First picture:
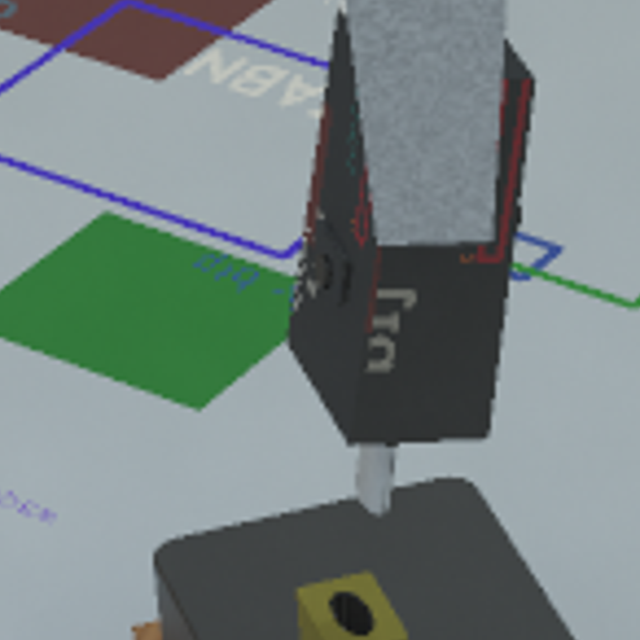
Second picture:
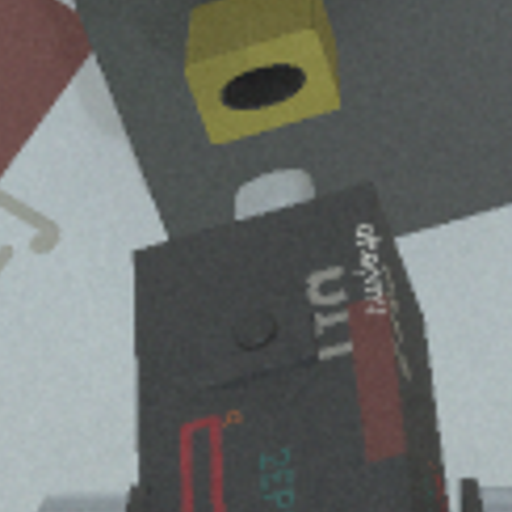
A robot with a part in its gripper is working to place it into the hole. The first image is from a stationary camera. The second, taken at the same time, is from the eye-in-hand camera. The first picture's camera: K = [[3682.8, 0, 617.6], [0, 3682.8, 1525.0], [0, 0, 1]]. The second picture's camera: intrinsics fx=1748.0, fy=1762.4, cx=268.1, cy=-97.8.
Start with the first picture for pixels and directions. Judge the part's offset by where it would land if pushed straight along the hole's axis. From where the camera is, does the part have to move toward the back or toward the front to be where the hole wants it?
front
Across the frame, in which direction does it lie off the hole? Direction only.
right
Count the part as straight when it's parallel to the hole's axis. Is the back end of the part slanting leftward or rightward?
It slants rightward.
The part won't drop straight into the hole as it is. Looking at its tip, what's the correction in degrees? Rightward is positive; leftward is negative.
+10°
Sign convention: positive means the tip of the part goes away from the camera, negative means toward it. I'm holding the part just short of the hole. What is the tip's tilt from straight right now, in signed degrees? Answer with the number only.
-3
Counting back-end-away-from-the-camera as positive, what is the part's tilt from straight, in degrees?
3 degrees
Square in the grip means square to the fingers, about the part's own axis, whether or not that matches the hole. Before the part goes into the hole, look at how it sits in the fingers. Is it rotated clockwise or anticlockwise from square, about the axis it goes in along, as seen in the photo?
It's rotated anticlockwise from square.
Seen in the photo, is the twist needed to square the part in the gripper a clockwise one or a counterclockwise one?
It's a clockwise twist.
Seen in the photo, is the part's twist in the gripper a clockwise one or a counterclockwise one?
It's a counterclockwise twist.
